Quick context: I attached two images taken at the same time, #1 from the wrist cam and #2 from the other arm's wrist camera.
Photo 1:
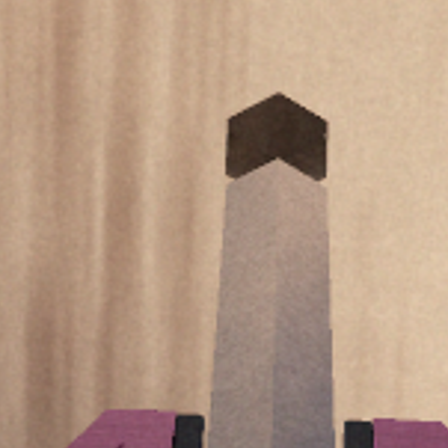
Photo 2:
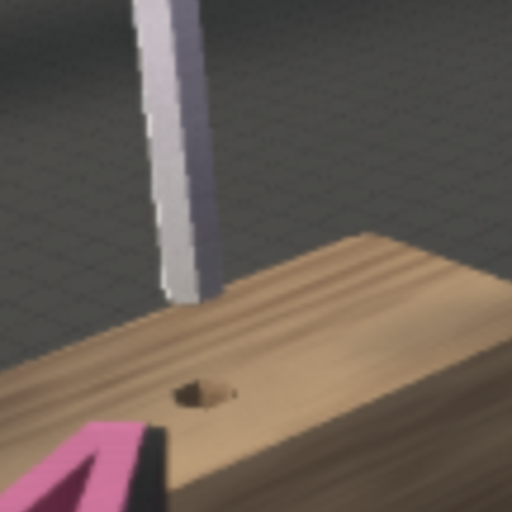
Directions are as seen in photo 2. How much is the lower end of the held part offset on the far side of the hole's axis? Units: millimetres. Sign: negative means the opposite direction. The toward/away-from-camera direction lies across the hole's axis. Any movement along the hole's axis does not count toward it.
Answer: 0.1
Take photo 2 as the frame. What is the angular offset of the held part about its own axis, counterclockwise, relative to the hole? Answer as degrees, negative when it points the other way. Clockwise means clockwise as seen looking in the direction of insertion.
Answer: 0
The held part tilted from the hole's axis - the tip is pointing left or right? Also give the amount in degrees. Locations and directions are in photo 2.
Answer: 0°
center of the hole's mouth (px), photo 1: (276, 148)
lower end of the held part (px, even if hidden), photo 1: (275, 210)
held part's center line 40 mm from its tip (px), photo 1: (271, 427)
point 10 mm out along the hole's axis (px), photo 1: (276, 189)
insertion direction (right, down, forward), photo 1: [0.04, -0.43, 0.90]
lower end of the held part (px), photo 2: (195, 295)
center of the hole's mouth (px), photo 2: (203, 394)
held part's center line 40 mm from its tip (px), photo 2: (167, 15)
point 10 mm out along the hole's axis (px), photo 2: (197, 330)
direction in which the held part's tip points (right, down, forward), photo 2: [0.08, 0.89, 0.45]
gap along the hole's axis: 15.4 mm
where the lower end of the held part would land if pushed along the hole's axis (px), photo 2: (205, 393)
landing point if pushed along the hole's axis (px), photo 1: (277, 145)
